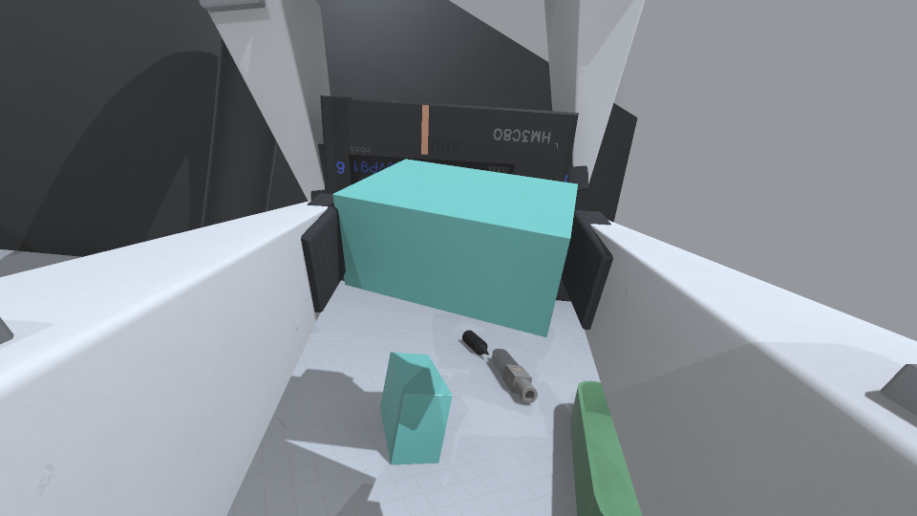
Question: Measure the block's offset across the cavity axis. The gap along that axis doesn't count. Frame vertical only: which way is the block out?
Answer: Toward the bottom
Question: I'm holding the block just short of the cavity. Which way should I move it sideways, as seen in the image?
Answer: Left.
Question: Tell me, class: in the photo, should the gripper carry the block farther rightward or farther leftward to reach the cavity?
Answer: It should carry it farther leftward.
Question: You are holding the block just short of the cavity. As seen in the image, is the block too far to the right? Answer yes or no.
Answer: Yes
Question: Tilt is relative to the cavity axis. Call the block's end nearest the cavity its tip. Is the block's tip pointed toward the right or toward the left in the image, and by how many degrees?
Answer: Toward the right, 20°
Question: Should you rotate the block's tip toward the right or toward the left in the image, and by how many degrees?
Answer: Toward the left, 20°
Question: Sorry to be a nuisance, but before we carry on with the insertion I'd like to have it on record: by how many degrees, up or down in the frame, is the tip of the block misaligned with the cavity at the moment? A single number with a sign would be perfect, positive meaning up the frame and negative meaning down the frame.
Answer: +8°
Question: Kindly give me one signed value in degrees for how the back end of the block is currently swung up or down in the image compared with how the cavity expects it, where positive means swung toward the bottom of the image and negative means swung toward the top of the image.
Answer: +8°
